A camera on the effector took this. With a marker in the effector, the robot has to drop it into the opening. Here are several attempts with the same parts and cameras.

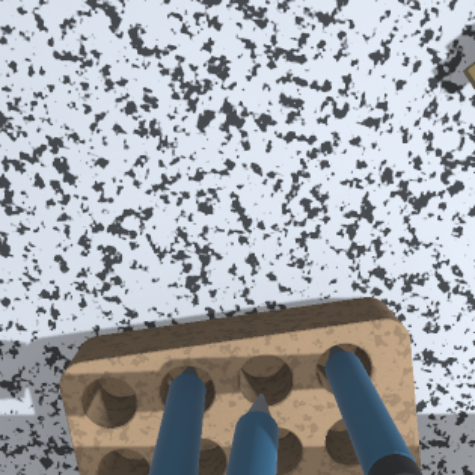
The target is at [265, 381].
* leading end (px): [261, 395]
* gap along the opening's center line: 9.3 mm

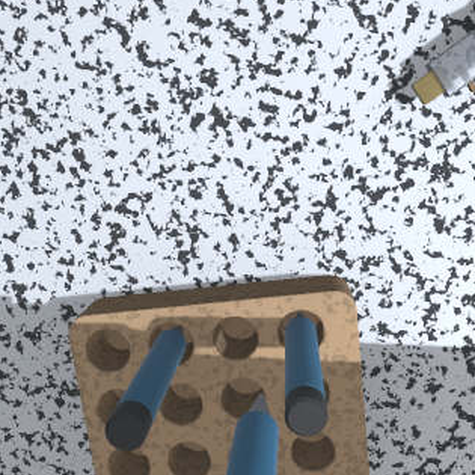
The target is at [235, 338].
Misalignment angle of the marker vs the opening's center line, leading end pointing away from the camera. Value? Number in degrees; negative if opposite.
0
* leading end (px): [261, 395]
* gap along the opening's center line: 55.1 mm

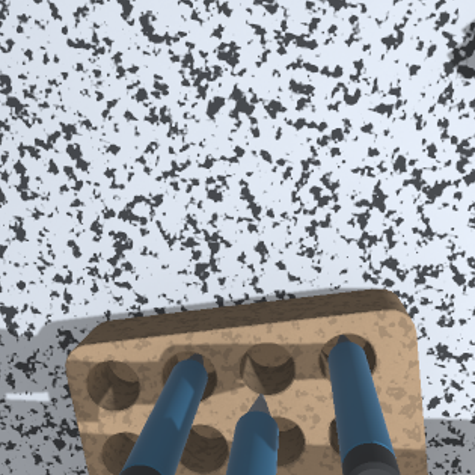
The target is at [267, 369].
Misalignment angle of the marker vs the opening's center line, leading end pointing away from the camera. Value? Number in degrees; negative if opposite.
0
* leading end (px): [261, 395]
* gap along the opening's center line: 8.9 mm

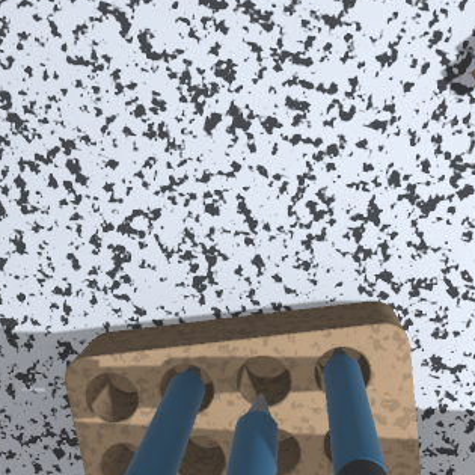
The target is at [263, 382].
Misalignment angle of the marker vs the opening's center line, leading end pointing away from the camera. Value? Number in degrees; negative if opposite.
0
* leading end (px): [261, 395]
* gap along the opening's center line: 10.9 mm
